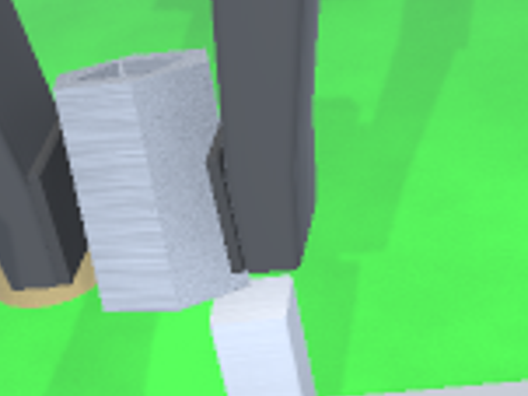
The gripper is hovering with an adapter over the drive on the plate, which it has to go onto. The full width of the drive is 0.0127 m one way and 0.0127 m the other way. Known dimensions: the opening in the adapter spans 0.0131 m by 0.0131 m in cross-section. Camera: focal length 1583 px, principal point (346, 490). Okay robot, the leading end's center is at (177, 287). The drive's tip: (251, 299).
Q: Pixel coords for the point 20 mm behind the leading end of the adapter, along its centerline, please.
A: (151, 166)
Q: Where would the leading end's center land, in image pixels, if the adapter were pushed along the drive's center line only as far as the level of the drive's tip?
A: (182, 306)
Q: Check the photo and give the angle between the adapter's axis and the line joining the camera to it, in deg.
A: 74
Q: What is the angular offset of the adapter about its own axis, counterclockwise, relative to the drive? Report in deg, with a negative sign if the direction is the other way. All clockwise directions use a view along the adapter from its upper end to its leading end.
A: -18
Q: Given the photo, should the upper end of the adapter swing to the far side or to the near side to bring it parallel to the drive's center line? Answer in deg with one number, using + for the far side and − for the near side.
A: -15
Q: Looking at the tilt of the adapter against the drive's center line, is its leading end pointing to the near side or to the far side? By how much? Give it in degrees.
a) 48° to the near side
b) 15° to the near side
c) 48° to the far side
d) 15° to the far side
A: b
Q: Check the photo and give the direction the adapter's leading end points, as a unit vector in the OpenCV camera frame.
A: [0.16, 0.90, 0.41]
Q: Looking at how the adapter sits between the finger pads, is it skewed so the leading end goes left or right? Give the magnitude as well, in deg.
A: 2° right
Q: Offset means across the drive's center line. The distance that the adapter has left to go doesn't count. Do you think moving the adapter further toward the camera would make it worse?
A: No
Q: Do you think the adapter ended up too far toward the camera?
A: No
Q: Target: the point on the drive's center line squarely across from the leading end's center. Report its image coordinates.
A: (246, 280)
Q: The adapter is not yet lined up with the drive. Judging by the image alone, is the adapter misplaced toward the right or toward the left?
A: Toward the left
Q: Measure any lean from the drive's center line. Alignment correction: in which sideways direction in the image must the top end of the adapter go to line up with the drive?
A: Left
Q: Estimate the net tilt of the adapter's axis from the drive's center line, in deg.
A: 15
